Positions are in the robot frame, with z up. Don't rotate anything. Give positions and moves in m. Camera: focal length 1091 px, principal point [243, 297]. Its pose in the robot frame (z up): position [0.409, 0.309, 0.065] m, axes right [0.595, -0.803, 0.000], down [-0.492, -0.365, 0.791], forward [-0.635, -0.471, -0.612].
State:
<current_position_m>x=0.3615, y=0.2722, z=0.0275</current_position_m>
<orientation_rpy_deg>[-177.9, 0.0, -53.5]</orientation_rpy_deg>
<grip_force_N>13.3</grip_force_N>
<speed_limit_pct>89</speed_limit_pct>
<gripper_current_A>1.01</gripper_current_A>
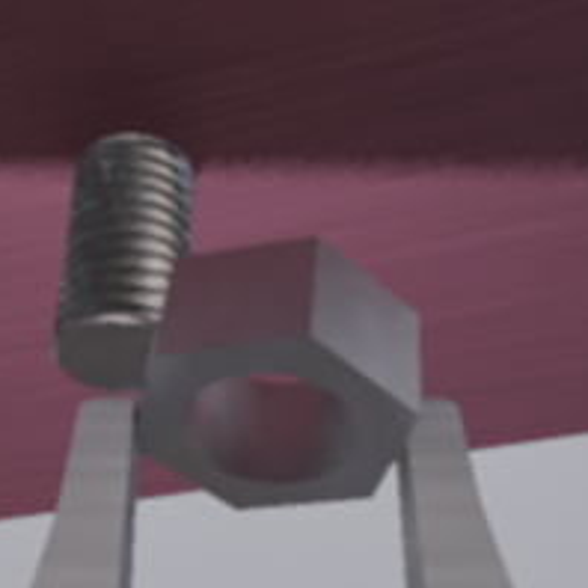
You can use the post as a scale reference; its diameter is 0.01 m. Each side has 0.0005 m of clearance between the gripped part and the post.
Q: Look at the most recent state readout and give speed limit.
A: 89%
